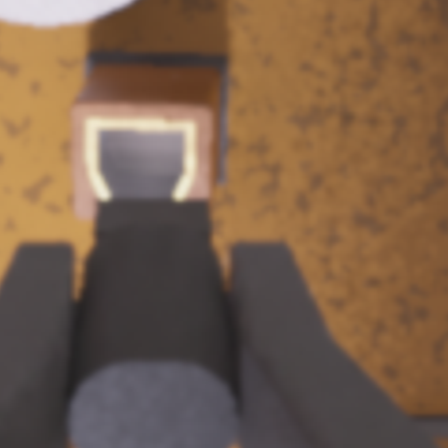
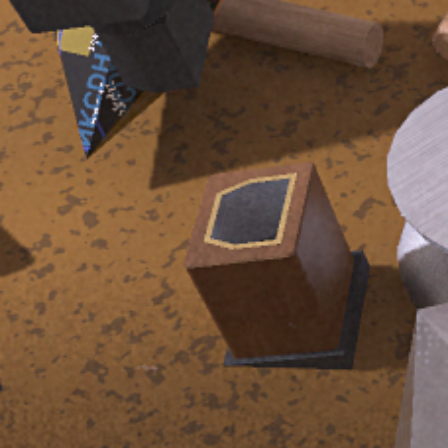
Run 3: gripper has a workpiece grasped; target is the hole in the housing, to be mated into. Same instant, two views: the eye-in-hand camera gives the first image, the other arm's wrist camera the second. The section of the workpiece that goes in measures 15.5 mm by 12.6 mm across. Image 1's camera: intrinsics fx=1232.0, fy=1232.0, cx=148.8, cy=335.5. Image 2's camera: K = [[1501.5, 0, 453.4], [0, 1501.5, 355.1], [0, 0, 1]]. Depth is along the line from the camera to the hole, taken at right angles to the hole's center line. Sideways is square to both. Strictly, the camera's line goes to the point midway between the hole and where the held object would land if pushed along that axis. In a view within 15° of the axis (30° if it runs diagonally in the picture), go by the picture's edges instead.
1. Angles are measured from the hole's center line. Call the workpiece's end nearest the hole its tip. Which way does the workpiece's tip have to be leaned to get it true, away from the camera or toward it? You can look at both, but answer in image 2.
Toward
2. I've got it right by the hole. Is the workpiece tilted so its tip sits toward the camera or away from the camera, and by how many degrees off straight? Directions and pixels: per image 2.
Tip away from the camera, 6°
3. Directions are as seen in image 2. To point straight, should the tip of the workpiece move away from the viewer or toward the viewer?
toward
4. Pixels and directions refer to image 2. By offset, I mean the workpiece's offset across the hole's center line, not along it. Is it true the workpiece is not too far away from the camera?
Yes
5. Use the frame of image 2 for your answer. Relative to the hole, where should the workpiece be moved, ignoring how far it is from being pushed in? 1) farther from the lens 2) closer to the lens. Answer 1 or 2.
1
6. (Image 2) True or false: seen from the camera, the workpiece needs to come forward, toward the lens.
False
